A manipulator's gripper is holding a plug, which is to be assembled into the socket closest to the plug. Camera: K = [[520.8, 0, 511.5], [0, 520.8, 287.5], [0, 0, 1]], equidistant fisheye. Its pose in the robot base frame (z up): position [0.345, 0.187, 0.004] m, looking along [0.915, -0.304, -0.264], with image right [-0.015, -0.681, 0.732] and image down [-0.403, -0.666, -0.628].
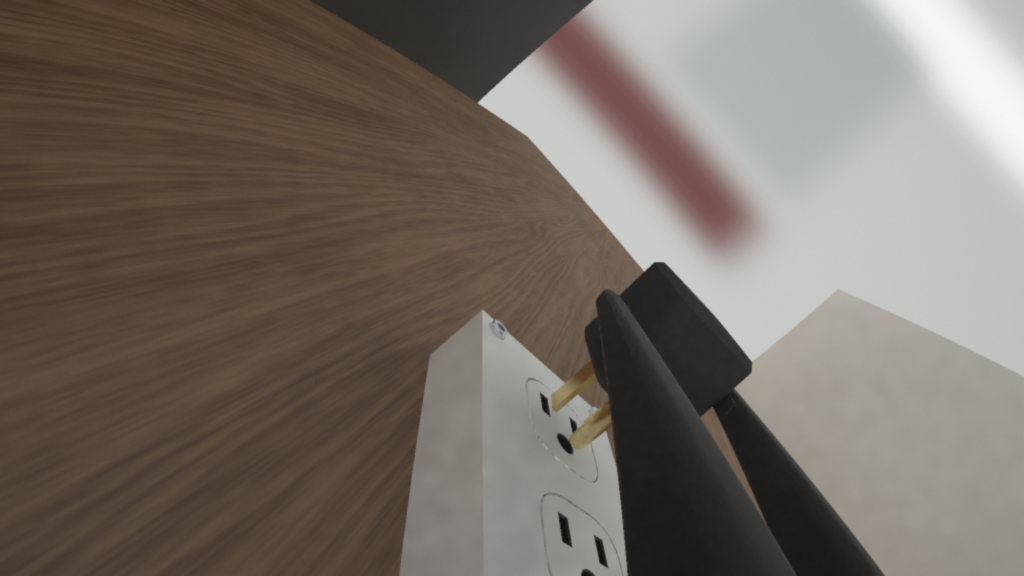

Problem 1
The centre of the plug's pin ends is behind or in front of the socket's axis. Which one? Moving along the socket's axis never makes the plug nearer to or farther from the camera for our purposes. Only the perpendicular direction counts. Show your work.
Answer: Tip at (571, 429), socket at (562, 429)
Gap along the axis ≈ 3.7 mm
Pushed straight in, it lands at (560, 437)
Its miss has a component of 6.2 px toward the viewer
Scale that way ≈ 1.36 px/mm
Offset = 6.2 / 1.36 = 4.6 mm
Answer: in front

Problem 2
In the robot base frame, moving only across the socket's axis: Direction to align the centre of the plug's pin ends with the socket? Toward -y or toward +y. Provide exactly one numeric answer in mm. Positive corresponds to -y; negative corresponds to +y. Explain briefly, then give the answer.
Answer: Move toward the bottom of the picture ≈ -1.5 mm, along [-0.58, -0.82, 0.00]
Move away from the viewer ≈ 4.6 mm, along [0.82, -0.58, 0.00]
y: -1.5 × -0.82 + 4.6 × -0.58 = -1.4 mm
Answer: 1.4

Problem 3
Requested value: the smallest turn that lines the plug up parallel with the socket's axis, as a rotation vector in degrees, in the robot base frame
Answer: [4, -1, 0]

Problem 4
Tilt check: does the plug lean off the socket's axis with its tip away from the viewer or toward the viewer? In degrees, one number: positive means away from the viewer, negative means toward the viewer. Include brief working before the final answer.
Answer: If it were straight, the plug would be seen about 70° from end-on
It's seen about 69° from end-on
Its back end leans 70 - 69 = 1° toward the viewer, so its tip points away from the viewer
Answer: 1

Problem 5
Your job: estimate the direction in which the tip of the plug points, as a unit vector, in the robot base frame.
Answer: [-0.02, -0.07, -1.00]

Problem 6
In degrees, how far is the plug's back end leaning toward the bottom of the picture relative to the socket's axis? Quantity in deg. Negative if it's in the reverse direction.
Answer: -4

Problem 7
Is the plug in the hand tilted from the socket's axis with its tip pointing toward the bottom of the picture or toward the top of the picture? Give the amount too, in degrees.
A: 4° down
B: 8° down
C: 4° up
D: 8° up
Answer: A

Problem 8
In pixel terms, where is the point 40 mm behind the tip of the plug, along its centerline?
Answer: (691, 325)

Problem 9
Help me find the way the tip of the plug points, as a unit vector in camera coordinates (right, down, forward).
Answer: [-0.68, 0.68, 0.27]

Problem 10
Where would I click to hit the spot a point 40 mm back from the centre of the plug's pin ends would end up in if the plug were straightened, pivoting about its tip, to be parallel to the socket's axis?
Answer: (699, 333)
